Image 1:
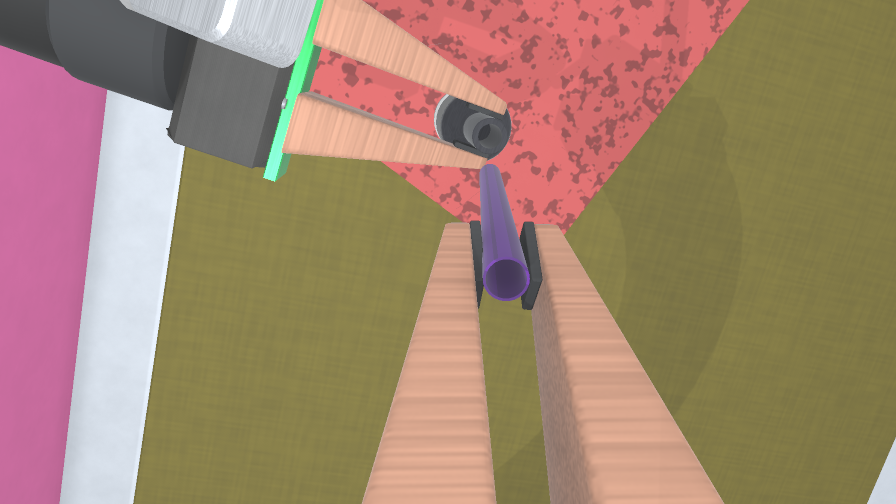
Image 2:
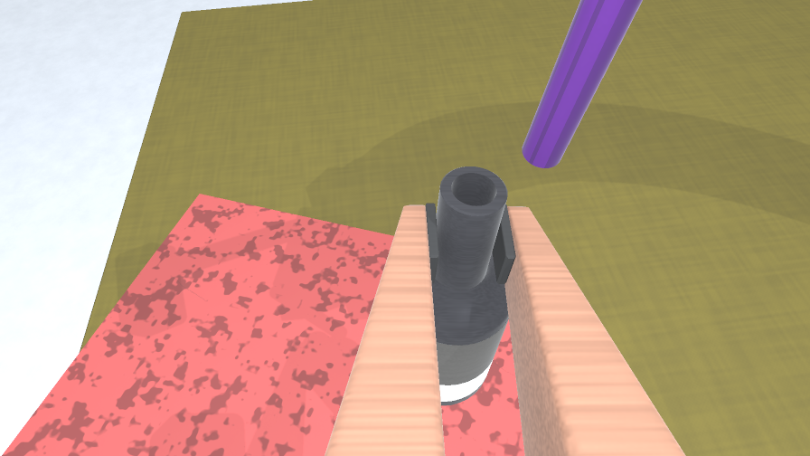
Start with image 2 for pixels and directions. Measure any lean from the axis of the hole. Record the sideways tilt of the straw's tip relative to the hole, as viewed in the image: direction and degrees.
Left, 4°

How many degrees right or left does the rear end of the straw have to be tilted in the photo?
4° left.

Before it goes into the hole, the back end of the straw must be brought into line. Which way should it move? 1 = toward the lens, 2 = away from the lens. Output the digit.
2

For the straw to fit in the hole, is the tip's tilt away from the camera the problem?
Yes

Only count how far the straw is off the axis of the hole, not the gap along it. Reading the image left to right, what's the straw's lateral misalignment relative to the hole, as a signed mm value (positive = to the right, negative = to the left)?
+12.6 mm

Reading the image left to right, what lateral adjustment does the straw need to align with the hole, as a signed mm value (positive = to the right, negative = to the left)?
-12.6 mm

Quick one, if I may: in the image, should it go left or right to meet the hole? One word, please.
left

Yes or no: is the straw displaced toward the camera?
No

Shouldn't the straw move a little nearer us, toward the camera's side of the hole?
Yes

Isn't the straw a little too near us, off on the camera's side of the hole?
No
